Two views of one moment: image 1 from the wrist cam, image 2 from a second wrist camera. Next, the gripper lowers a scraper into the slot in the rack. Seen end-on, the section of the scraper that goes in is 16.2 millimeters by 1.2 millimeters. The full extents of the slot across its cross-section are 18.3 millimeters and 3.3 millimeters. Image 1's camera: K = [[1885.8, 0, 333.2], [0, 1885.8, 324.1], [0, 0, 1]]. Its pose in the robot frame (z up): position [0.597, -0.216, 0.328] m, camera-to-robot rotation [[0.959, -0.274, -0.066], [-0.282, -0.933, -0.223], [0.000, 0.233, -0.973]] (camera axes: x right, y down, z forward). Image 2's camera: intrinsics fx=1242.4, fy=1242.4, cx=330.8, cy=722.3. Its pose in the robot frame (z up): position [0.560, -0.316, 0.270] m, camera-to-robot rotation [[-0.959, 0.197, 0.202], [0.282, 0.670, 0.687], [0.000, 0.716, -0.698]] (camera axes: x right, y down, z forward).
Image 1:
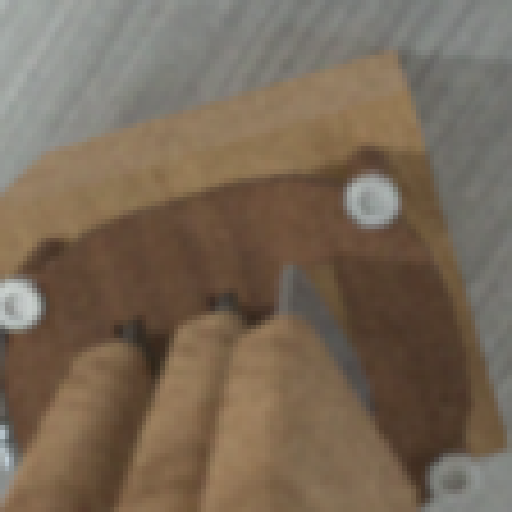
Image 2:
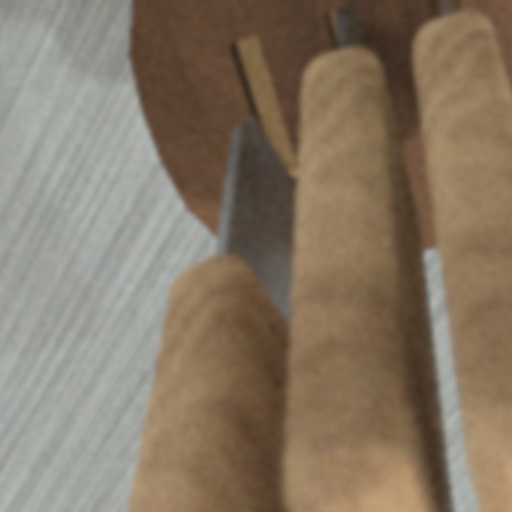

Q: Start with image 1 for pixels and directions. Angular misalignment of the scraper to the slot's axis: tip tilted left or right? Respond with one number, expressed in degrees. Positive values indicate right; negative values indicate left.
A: 0
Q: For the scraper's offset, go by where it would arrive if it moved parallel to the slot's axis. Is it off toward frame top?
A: Yes
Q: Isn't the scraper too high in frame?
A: Yes
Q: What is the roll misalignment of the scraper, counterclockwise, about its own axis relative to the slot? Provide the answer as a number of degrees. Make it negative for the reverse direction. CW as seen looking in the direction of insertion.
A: 15
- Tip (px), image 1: (327, 312)
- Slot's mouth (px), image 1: (338, 341)
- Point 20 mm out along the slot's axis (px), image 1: (339, 387)
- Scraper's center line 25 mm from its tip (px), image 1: (326, 369)
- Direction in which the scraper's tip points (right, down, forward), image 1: [0.00, -0.23, 0.97]
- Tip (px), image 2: (280, 162)
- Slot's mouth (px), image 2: (268, 122)
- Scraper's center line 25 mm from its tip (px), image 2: (273, 259)
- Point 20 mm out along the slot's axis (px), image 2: (261, 195)
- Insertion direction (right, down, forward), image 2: [0.00, -0.72, 0.70]
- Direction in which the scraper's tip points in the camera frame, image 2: [0.00, -0.72, 0.70]
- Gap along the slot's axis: 2 mm
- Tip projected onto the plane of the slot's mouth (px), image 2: (280, 156)
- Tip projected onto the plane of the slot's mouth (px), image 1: (327, 309)
